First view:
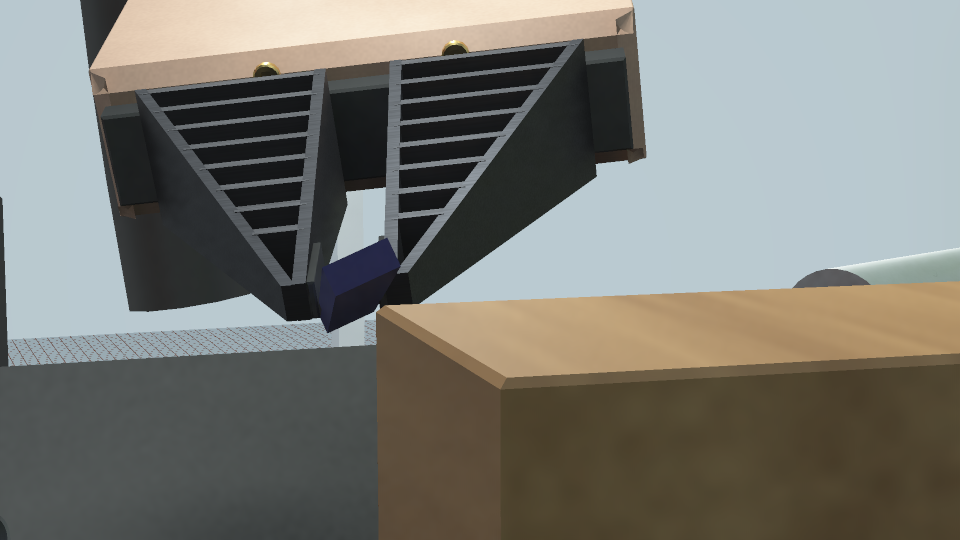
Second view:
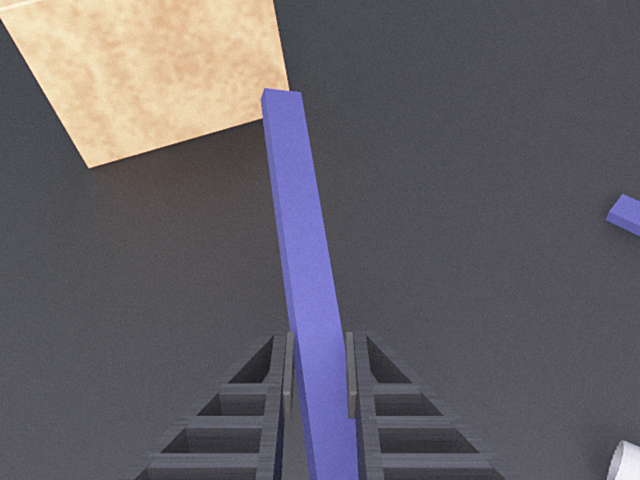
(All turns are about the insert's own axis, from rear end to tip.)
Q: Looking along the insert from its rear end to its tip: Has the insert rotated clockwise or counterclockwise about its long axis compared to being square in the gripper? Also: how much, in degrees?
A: 19° clockwise
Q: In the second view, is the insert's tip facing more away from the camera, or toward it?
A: Away
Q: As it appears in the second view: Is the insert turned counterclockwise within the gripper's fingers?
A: No
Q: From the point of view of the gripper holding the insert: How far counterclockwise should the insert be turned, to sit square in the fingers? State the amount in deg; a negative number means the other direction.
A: 19
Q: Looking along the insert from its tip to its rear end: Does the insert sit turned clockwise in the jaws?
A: No
